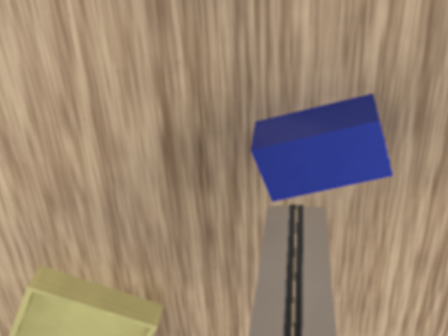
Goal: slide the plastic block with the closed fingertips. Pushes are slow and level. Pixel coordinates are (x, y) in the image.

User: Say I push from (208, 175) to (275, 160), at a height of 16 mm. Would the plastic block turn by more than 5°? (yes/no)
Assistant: no
